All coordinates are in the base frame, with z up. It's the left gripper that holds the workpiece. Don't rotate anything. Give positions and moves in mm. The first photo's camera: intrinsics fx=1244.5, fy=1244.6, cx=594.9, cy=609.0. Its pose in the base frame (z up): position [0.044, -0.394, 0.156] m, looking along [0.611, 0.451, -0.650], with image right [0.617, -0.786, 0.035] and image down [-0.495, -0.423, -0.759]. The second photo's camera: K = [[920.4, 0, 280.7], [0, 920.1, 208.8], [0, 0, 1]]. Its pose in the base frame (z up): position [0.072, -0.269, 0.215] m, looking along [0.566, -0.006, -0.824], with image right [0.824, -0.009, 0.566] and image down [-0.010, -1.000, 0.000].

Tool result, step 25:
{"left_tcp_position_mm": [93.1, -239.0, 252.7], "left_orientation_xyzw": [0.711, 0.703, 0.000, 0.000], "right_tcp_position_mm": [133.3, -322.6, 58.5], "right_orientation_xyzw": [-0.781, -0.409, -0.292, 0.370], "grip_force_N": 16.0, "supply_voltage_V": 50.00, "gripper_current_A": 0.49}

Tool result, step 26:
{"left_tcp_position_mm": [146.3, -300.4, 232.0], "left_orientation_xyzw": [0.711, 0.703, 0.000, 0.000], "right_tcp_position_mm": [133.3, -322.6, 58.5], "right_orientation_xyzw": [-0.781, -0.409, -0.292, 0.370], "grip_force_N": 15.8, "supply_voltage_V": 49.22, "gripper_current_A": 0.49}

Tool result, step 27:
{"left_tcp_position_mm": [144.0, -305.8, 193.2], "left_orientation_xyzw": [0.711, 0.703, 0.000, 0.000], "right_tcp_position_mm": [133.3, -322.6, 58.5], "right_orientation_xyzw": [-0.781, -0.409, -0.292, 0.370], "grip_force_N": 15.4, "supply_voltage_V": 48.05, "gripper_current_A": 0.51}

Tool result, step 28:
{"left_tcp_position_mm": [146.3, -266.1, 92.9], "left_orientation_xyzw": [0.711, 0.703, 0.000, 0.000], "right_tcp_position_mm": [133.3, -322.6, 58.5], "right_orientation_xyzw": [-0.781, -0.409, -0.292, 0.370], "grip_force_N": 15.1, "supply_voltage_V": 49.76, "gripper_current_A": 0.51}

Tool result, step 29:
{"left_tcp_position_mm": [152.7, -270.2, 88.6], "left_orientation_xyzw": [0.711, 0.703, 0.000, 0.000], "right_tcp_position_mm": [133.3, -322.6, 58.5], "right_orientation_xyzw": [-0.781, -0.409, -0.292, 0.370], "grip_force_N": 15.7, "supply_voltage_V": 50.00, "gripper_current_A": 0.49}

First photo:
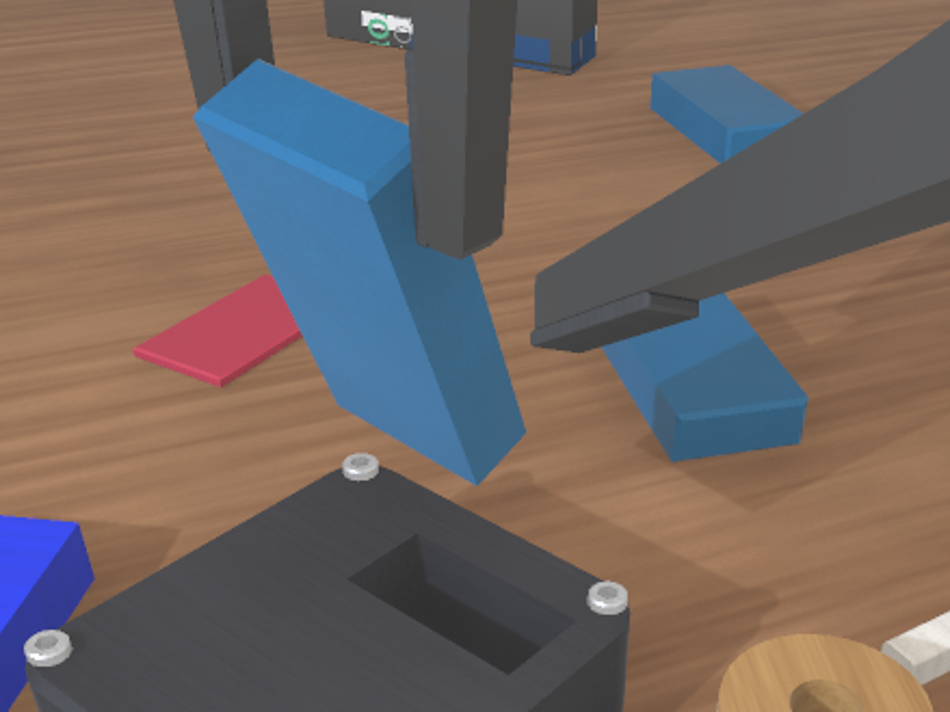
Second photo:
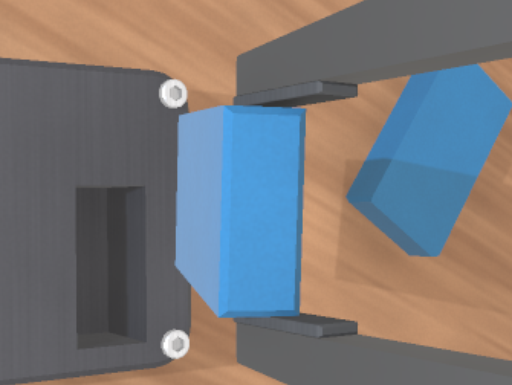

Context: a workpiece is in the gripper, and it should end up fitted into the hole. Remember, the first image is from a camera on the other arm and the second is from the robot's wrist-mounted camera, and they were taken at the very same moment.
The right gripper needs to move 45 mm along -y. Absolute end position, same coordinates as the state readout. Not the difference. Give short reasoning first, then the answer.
Now at [133.3, -322.6, 58.5]
Move by [0.0, -45.0, 0.0]
x: 133.3 + 0.0 = 133.3
y: -322.6 - 45.0 = -367.6
z: 58.5 + 0.0 = 58.5
Answer: [133.3, -367.6, 58.5]
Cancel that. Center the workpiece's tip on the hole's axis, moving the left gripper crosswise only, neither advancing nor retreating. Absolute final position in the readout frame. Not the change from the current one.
[140.7, -286.7, 88.6]
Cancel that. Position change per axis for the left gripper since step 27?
[8.7, 35.6, -104.6]
